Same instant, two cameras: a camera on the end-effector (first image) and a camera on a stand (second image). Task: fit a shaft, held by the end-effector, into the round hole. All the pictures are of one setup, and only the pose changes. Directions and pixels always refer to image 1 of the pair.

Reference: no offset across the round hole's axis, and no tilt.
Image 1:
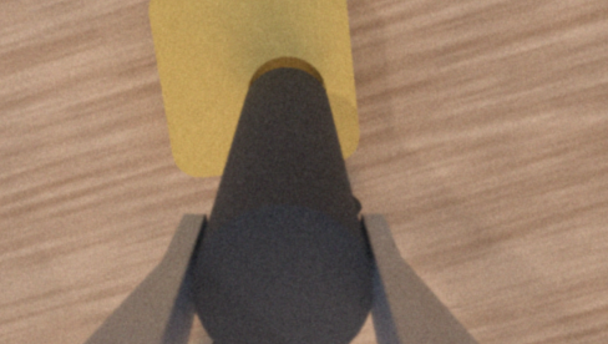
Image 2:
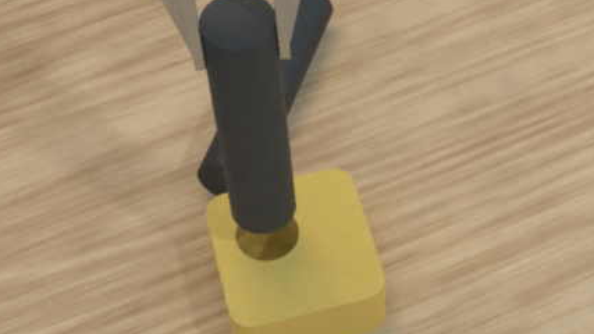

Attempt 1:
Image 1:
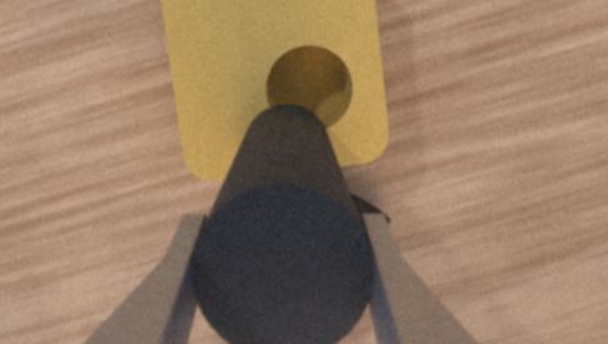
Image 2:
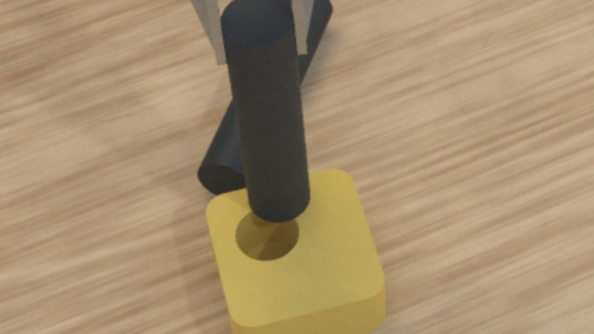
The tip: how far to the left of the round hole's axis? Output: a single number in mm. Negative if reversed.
8.3
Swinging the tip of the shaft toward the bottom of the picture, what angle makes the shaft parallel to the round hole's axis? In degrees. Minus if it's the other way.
0.0

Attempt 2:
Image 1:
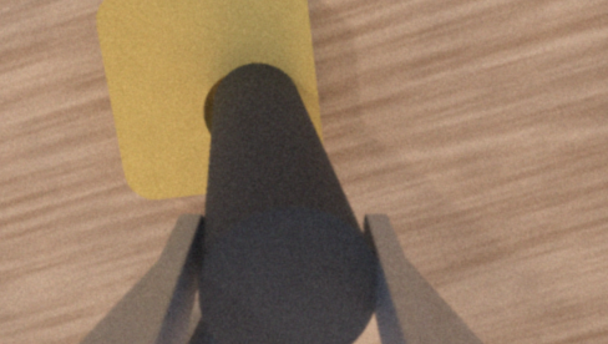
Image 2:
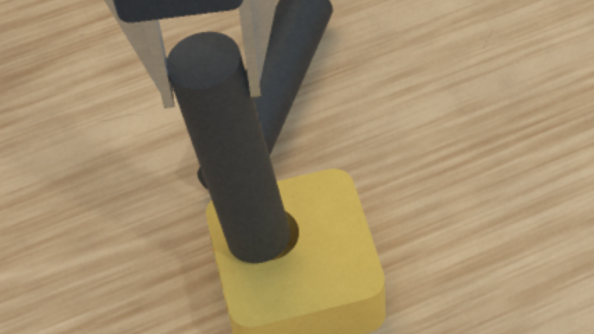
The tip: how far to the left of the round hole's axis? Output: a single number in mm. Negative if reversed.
-4.4
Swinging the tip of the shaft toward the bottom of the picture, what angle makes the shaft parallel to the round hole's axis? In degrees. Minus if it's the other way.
0.9

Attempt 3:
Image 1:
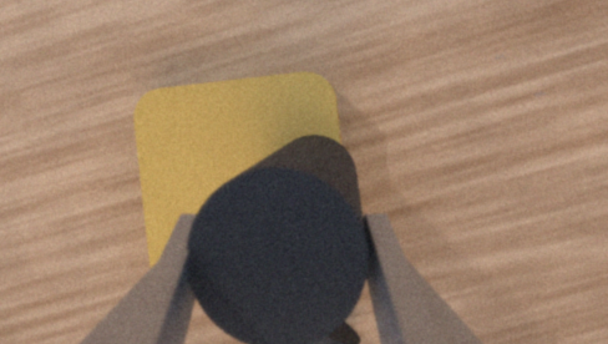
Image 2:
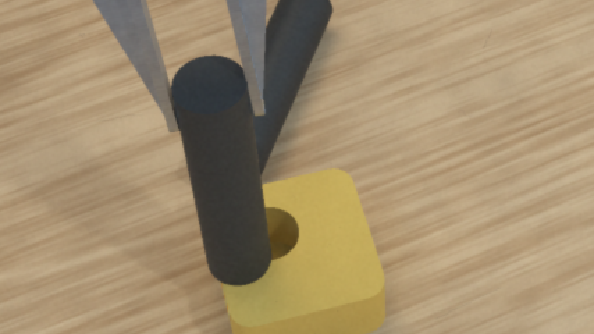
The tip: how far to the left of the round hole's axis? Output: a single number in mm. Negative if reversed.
-15.0
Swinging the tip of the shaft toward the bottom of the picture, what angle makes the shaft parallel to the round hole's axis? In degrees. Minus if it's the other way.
0.0

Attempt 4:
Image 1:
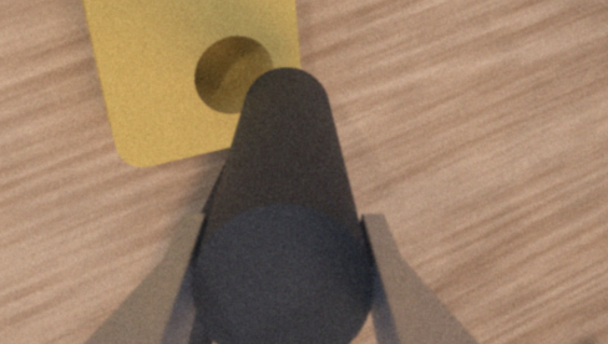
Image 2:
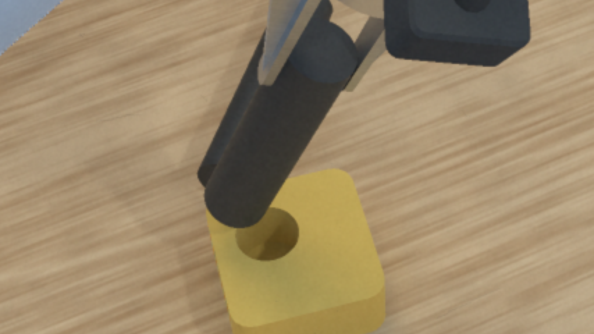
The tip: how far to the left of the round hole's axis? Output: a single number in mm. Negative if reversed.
-12.6
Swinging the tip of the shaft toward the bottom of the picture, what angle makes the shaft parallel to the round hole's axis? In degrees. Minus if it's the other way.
-9.2

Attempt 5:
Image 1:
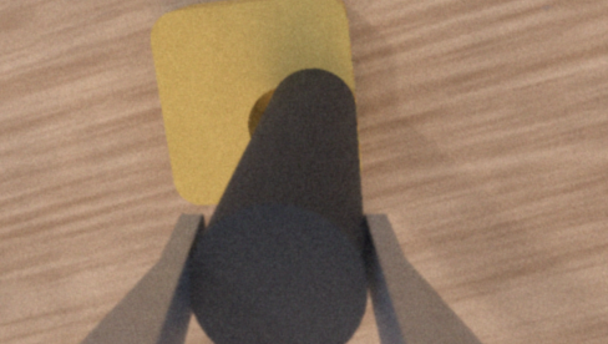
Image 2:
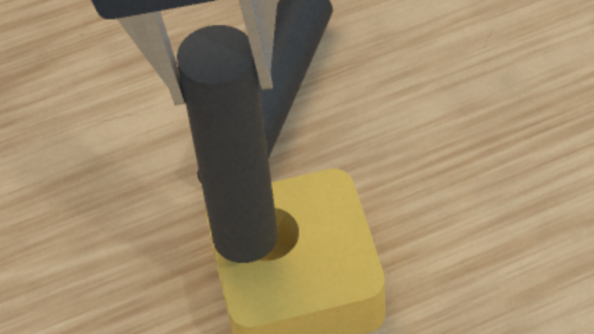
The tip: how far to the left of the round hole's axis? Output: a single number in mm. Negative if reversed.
-10.5
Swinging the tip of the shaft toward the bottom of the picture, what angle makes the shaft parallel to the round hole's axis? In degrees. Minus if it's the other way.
0.0
